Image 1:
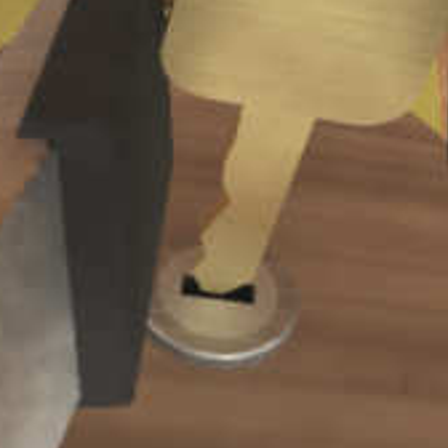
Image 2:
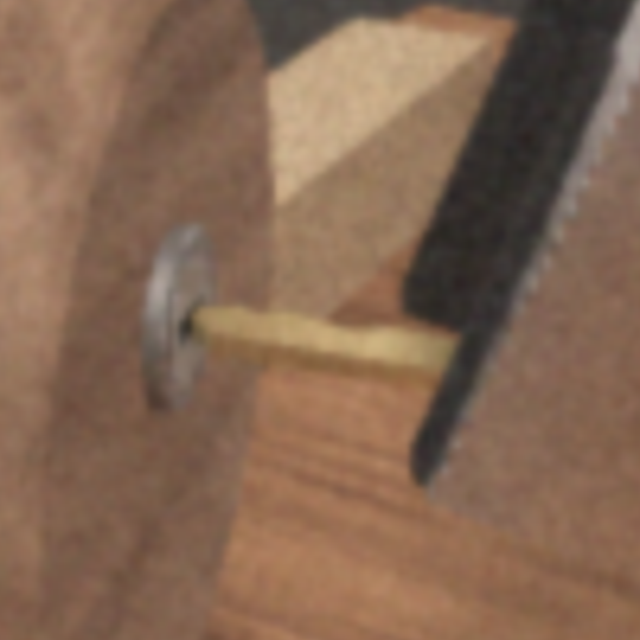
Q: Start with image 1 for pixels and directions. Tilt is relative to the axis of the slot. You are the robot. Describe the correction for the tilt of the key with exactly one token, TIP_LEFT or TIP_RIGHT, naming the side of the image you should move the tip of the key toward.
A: TIP_RIGHT
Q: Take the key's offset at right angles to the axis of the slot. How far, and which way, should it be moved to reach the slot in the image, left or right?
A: 0.8 mm right
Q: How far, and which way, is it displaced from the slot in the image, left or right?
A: 0.8 mm left
